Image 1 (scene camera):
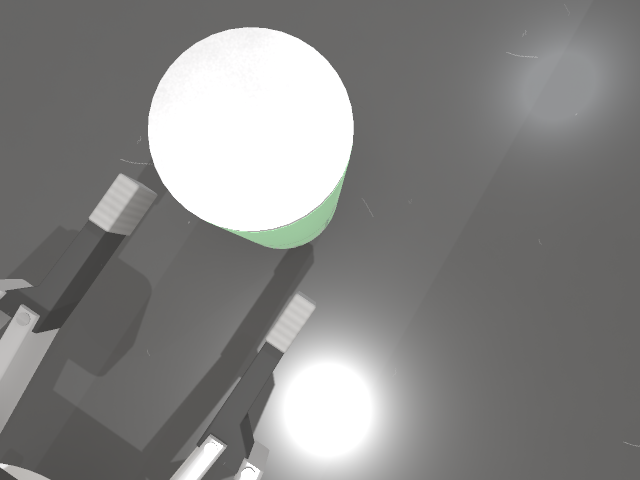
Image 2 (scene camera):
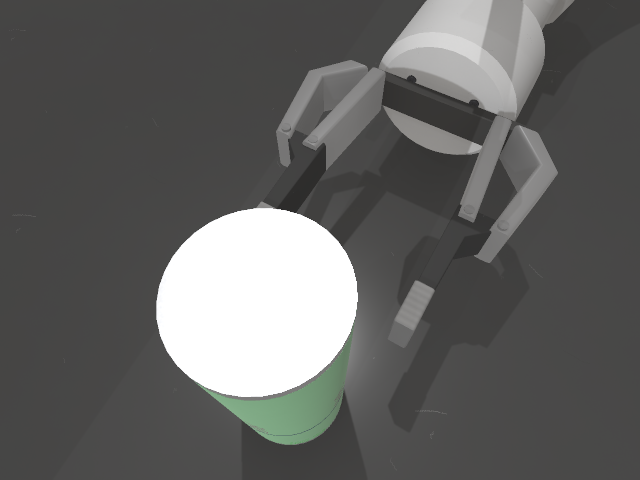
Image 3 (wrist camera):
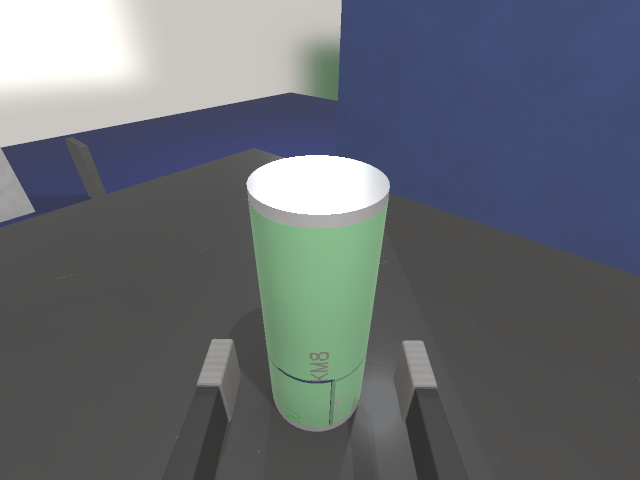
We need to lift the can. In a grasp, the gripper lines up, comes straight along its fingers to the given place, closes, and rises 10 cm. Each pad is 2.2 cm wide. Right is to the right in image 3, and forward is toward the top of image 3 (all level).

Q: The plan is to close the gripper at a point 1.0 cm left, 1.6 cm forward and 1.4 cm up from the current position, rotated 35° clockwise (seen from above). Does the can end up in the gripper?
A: No.
